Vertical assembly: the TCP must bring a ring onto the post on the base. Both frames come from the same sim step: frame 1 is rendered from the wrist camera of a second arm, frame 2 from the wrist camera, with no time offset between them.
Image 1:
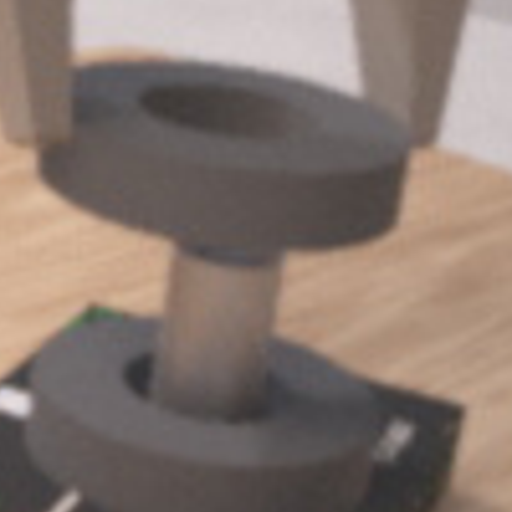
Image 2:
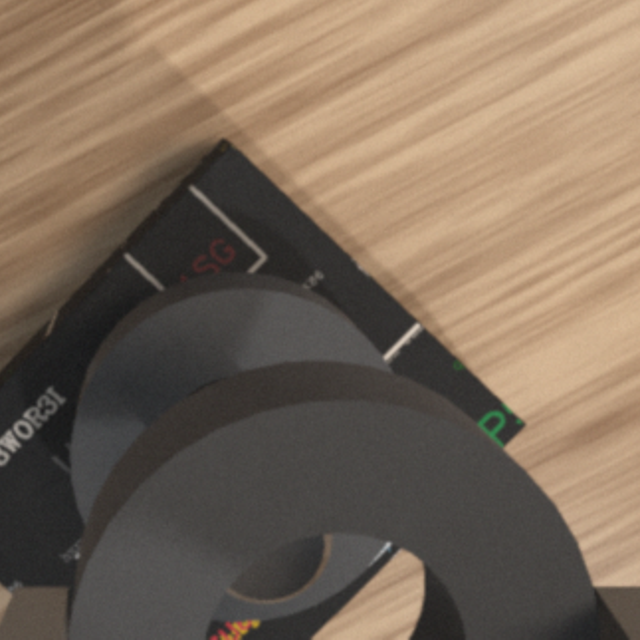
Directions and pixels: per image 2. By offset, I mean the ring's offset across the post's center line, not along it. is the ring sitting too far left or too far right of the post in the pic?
too far right
